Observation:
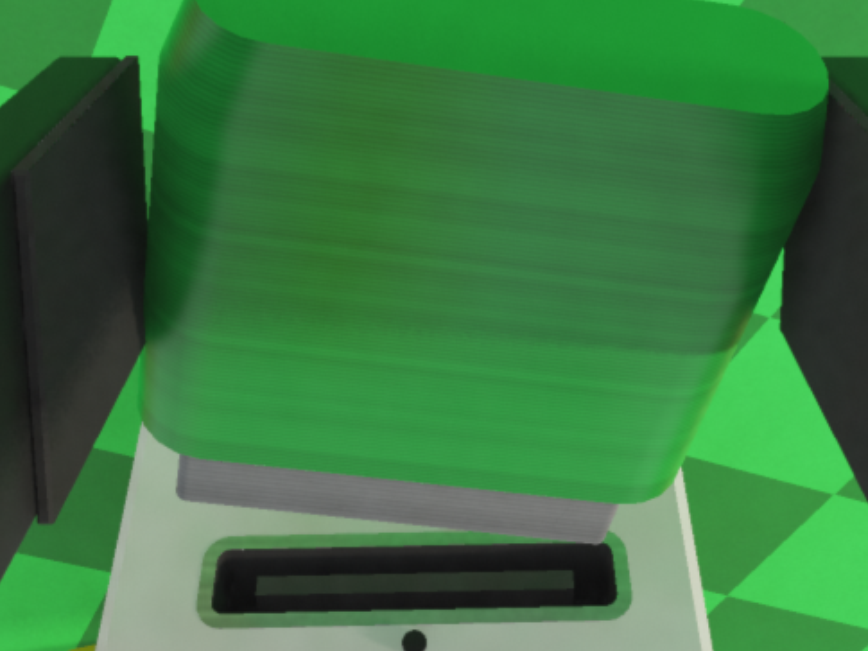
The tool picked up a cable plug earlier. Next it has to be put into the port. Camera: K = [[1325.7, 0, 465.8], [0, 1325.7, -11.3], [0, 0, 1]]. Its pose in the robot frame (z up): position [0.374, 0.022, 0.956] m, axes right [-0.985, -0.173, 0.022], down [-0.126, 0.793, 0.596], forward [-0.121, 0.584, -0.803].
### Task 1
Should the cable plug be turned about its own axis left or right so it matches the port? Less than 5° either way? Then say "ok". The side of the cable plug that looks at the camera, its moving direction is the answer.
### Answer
ok
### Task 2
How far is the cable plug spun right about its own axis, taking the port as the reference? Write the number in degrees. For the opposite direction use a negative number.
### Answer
-1
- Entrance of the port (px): [415, 577]
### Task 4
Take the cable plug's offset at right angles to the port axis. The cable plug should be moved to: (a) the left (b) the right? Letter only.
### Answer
b
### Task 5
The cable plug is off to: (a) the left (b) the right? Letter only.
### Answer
a
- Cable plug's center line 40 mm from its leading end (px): [495, 107]
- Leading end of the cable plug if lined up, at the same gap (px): [411, 490]
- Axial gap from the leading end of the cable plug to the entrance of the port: 1.3 cm
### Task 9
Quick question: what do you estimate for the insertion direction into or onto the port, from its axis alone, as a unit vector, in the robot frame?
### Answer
[-0.17, 0.98, 0.00]
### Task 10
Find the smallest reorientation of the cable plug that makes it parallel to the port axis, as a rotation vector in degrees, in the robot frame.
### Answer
[0, 0, 11]
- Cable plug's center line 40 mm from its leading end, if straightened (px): [373, 104]
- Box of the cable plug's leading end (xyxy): [173, 439, 605, 547]
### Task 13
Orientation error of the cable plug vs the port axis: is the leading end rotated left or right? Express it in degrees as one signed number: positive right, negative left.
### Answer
-11
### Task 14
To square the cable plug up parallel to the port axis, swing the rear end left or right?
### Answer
Left
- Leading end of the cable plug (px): [394, 493]
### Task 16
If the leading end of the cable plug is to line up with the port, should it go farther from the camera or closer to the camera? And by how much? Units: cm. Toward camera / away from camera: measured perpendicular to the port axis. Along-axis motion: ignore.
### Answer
0.0 cm
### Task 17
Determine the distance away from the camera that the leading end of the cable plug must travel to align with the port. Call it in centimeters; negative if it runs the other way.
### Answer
0.0
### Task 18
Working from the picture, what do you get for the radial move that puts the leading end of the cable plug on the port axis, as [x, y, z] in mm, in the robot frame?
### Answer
[-1.3, -0.2, -0.3]
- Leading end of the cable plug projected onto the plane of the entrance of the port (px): [399, 580]
